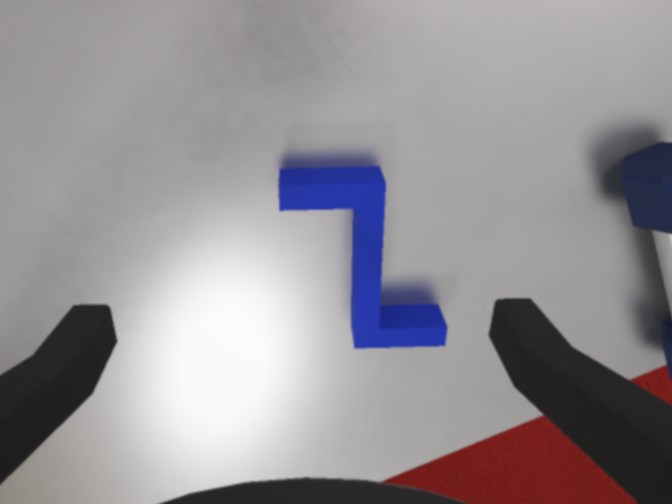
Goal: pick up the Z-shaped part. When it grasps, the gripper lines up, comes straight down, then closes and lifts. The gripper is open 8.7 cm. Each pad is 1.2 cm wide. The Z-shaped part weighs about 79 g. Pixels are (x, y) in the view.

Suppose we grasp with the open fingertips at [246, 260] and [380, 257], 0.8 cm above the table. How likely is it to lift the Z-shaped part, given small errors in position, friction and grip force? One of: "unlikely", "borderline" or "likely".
borderline
